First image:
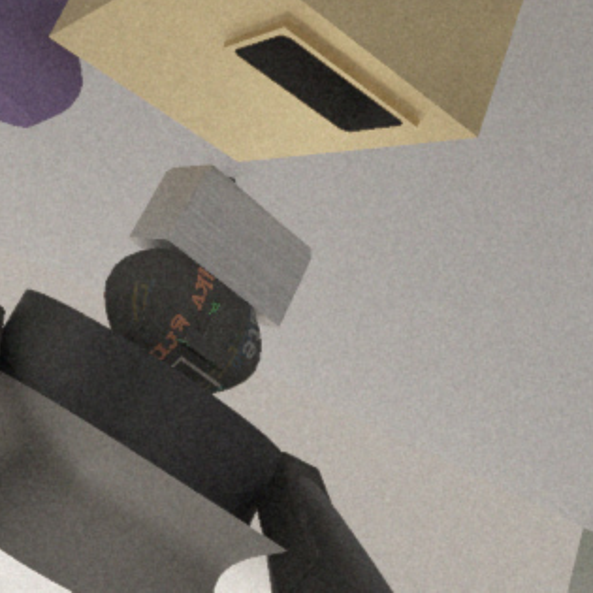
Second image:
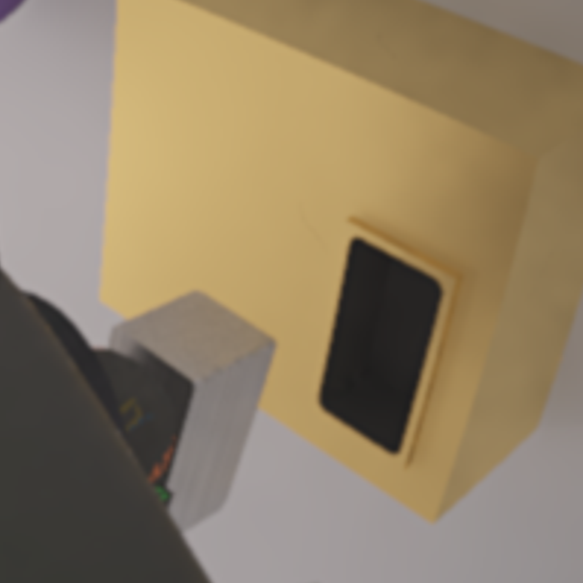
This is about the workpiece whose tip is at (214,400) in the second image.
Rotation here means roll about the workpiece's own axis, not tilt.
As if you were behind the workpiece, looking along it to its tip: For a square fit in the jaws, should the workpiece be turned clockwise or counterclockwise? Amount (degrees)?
Counterclockwise, 10 degrees

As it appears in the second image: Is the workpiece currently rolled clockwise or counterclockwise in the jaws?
Clockwise

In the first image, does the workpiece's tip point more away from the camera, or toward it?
Away

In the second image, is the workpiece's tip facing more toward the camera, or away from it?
Away

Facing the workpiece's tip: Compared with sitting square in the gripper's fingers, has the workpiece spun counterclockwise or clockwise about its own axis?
Counterclockwise

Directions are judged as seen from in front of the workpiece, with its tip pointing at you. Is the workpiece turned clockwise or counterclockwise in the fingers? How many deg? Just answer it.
Counterclockwise, 10 degrees
